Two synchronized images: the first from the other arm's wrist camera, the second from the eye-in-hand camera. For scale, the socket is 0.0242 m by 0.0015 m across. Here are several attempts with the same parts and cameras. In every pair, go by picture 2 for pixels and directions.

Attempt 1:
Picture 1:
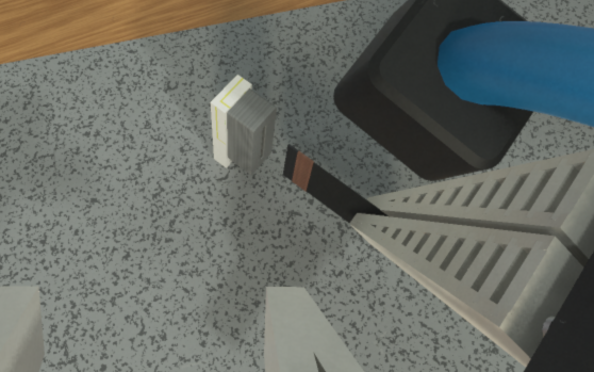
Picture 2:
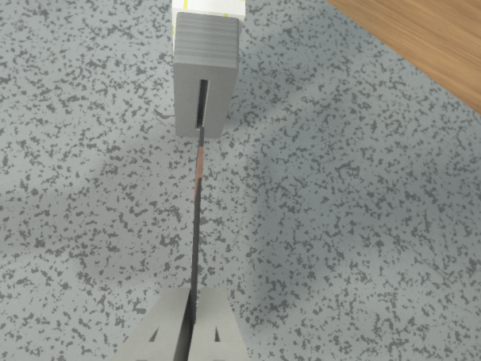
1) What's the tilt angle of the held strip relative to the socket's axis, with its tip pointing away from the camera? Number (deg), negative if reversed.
0

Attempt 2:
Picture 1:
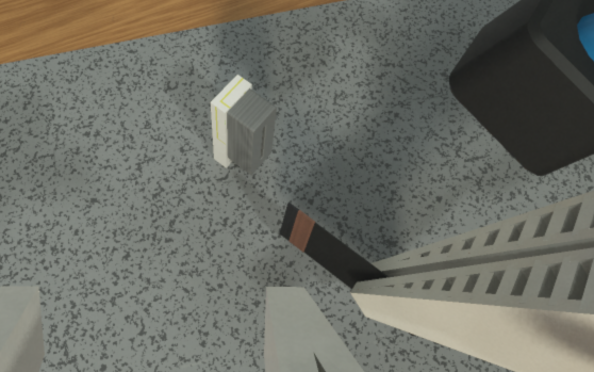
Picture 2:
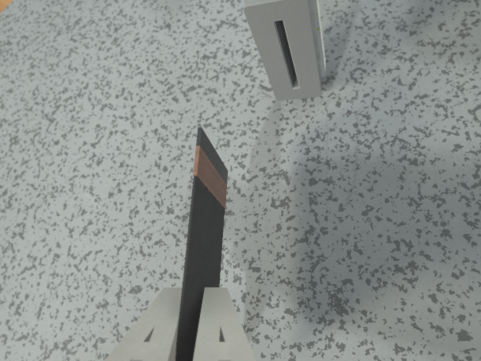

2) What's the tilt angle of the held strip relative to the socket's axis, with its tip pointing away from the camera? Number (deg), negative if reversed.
1

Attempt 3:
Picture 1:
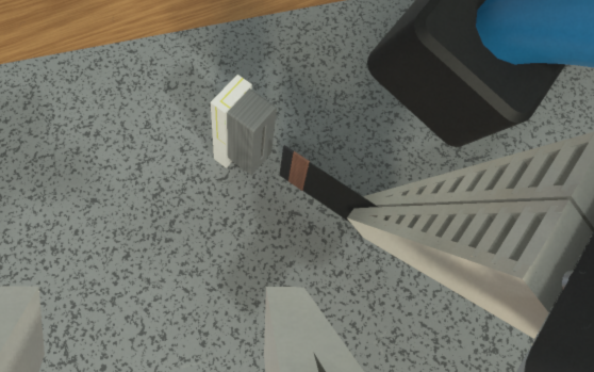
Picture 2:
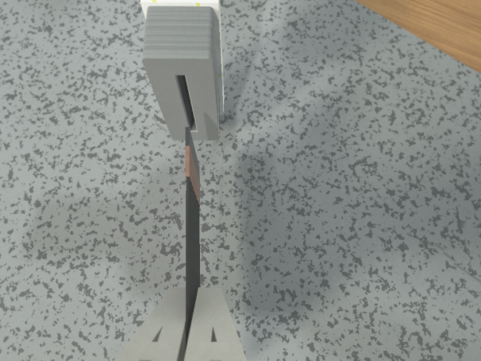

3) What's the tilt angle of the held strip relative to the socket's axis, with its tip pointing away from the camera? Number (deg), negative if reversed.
1

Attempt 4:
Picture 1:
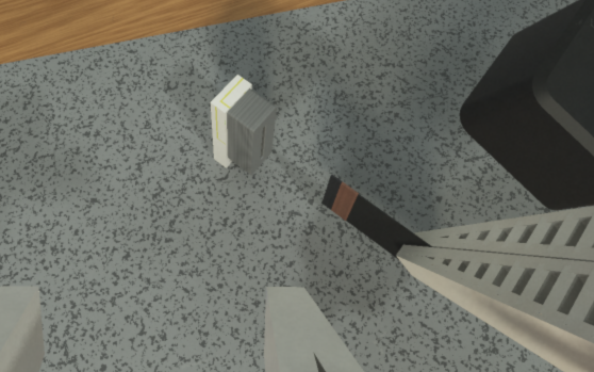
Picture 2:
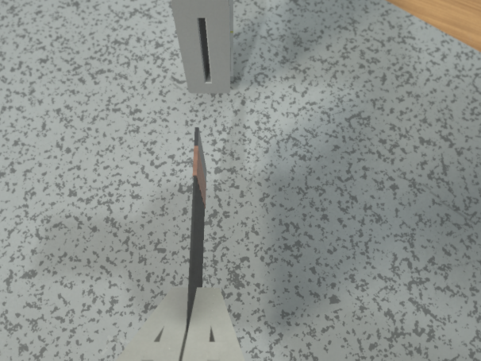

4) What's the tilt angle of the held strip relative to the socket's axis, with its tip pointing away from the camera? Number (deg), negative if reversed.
0

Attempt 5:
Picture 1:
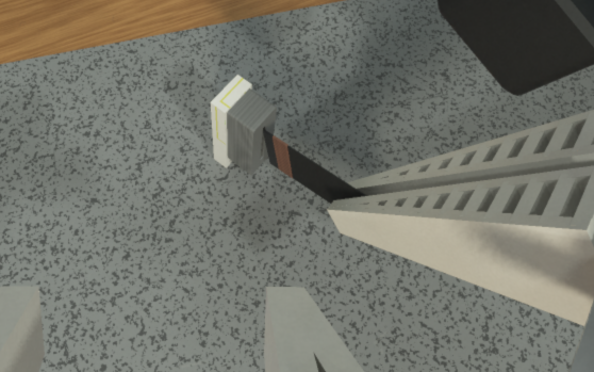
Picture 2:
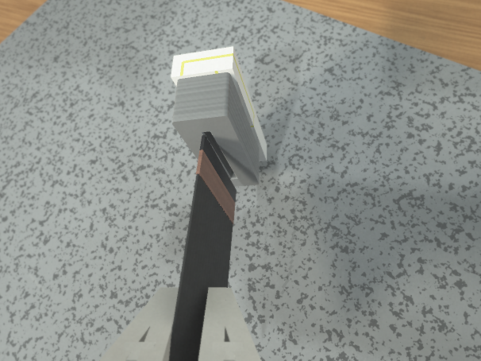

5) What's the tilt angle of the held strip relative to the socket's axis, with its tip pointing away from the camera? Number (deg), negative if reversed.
8

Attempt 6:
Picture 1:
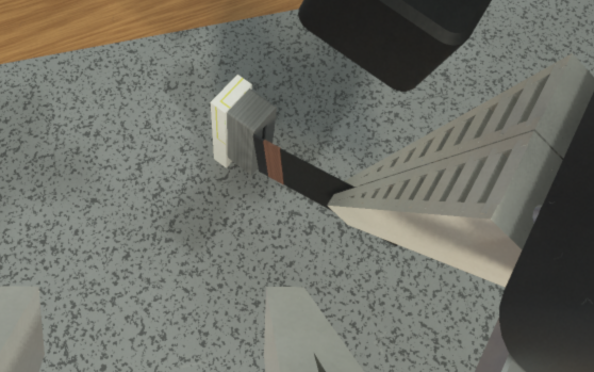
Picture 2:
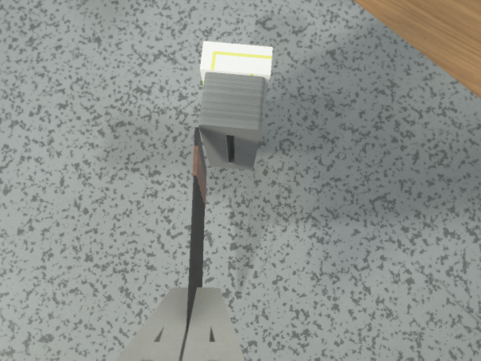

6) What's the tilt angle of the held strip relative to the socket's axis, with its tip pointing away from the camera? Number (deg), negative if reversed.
9
